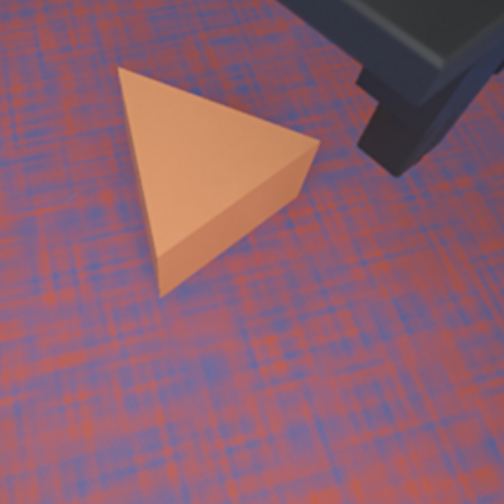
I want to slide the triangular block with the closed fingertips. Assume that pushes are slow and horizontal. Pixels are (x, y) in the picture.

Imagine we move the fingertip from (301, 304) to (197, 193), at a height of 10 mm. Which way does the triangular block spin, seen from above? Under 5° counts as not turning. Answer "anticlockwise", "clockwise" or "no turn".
no turn
